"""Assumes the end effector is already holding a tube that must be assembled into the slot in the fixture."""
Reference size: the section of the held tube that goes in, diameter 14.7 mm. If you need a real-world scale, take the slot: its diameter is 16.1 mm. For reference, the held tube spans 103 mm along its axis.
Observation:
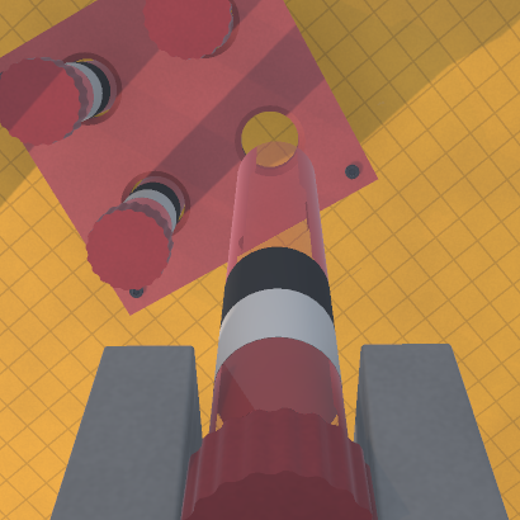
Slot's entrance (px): [270, 141]
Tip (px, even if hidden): [276, 177]
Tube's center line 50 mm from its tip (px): [277, 291]
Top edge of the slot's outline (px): [270, 111]
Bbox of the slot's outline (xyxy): [241, 112, 299, 170]
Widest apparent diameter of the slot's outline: 58 px
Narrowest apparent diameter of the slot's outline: 58 px
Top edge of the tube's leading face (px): [276, 143]
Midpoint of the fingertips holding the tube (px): [277, 407]
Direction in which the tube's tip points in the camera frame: [0.00, -0.41, 0.91]
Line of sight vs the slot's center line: 6 degrees
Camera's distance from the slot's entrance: 25.6 cm
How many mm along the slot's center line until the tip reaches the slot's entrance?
Unclear when looking along the axis: about 58 to 84 mm. A look from the side would settle it.
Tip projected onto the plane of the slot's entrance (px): [270, 135]
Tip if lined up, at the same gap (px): [275, 185]
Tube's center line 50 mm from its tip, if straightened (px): [283, 228]
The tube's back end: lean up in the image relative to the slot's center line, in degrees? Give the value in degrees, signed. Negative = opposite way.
-11
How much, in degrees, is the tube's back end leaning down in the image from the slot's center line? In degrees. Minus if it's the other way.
11
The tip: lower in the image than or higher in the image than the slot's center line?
Higher
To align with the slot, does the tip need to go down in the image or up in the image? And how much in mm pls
Down, 1.5 mm
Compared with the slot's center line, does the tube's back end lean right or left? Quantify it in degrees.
Left, 1 degree
